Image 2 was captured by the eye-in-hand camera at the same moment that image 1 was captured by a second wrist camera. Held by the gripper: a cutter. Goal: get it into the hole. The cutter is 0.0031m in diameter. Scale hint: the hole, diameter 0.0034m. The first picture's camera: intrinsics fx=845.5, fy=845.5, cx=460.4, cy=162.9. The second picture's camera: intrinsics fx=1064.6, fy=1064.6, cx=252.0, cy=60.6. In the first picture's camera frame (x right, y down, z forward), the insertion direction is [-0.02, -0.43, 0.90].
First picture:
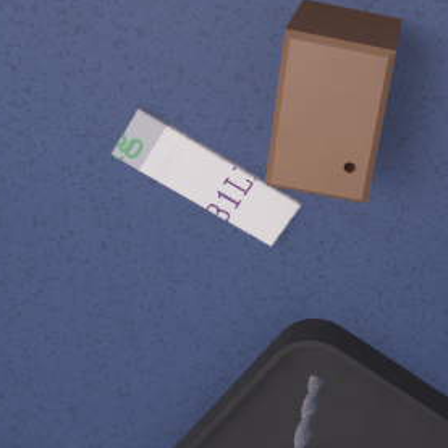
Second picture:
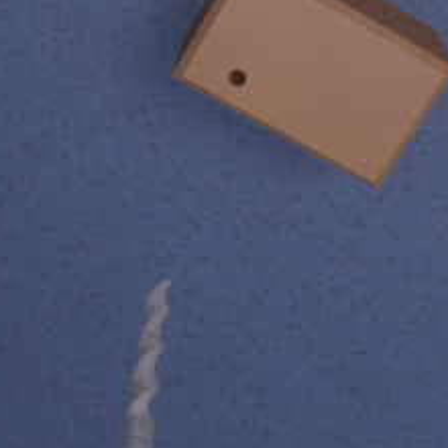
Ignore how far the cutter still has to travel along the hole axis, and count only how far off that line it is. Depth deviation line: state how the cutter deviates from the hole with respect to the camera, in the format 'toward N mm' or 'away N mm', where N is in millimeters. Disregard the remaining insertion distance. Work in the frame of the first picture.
away 5 mm

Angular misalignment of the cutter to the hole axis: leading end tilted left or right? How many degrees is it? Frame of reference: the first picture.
right, 1.3°

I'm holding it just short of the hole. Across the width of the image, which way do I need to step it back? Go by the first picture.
To the left.

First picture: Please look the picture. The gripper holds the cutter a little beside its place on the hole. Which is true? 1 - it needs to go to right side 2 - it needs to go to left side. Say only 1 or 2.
2
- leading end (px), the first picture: [316, 379]
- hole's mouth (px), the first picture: [349, 168]
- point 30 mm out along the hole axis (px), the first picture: [338, 217]
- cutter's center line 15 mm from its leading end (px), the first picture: [304, 429]
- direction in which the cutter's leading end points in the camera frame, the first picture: [0.00, -0.40, 0.92]
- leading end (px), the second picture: [160, 288]
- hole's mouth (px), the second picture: [237, 78]
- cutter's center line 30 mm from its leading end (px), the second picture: [137, 434]
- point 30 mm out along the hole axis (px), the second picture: [229, 127]
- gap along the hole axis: 89 mm
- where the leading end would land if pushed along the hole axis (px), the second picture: [208, 79]
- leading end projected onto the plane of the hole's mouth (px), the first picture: [357, 184]
